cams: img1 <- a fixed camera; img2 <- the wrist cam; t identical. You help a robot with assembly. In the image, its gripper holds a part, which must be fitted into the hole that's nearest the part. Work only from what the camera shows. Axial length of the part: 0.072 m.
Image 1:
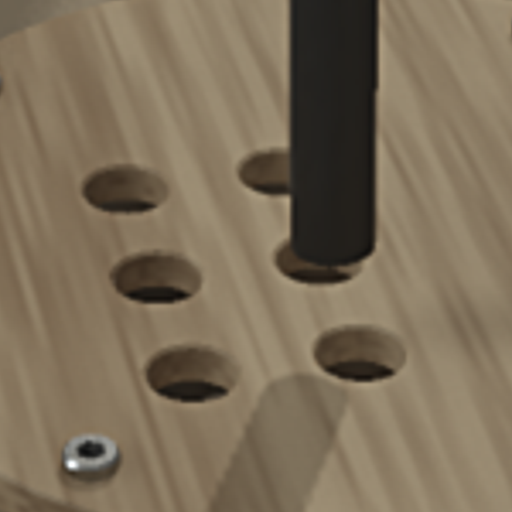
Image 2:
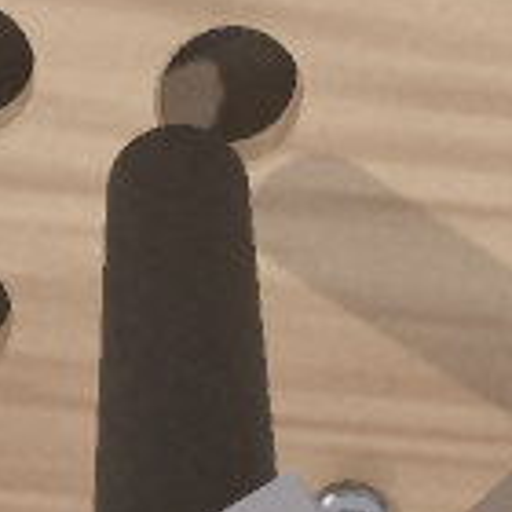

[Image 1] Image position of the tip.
(332, 244)
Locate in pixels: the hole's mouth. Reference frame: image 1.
(360, 352)
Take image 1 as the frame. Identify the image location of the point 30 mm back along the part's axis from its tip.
(333, 23)
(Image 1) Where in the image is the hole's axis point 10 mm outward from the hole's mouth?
(363, 284)
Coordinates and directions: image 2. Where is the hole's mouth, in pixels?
(231, 98)
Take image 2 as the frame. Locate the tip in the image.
(177, 192)
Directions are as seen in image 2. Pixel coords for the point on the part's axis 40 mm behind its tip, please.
(185, 468)
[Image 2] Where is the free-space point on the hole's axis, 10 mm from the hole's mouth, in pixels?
(241, 146)
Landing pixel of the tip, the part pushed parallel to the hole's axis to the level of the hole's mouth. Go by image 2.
(169, 126)
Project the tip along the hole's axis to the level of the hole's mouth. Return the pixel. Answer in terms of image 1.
(329, 333)
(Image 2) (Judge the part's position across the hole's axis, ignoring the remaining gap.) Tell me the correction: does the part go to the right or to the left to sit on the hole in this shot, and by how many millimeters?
To the right, 5 millimeters
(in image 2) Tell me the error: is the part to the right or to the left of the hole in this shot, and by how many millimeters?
To the left, 5 millimeters
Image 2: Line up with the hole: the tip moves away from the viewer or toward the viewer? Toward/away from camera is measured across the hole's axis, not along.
Toward
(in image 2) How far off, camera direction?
1 mm too far from the camera.
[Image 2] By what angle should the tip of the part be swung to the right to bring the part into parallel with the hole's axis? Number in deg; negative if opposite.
-2
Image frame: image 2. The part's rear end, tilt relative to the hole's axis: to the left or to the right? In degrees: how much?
Left, 2°
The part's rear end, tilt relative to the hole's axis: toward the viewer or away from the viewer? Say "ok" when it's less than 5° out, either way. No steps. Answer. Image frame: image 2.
ok
